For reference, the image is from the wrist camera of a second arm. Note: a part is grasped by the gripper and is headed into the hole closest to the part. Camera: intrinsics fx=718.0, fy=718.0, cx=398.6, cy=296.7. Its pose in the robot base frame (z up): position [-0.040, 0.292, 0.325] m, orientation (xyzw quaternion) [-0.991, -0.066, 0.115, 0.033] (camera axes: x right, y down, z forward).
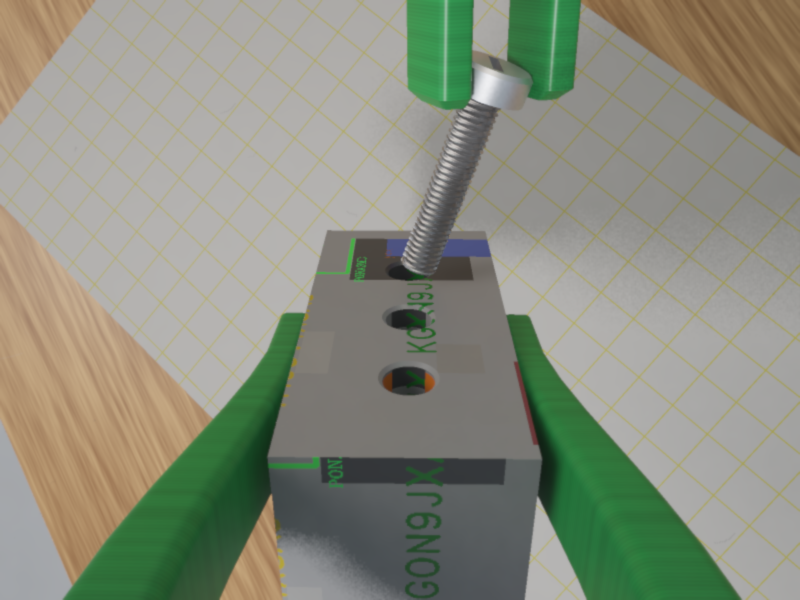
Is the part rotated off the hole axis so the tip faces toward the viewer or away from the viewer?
Away

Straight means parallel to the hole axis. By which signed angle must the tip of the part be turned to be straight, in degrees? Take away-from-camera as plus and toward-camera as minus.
-3°

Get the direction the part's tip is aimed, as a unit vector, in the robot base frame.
[-0.31, -0.82, -0.48]

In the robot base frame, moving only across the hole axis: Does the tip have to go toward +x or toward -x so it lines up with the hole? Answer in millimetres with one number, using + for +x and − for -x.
-3.4

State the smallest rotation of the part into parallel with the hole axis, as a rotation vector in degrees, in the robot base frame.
[1, -9, 15]

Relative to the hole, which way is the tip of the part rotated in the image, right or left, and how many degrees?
Left, 18 degrees

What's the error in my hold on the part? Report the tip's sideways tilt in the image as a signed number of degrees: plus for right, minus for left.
-18°

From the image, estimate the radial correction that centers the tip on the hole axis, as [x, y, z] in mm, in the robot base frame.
[-3.4, 2.6, -4.3]

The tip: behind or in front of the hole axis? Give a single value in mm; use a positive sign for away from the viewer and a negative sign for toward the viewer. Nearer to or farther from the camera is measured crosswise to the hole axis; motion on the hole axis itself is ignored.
-5.7

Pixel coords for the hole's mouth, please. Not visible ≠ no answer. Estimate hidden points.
(408, 270)

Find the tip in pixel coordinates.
(418, 265)

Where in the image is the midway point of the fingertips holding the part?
(489, 99)

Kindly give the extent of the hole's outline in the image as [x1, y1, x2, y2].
[388, 261, 429, 279]

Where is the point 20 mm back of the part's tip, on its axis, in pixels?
(450, 181)

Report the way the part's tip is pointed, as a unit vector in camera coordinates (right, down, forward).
[-0.31, 0.81, 0.49]

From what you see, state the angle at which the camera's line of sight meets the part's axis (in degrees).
63

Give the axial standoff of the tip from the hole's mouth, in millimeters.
3.8

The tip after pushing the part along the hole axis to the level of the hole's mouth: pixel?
(418, 281)

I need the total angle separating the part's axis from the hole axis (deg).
18
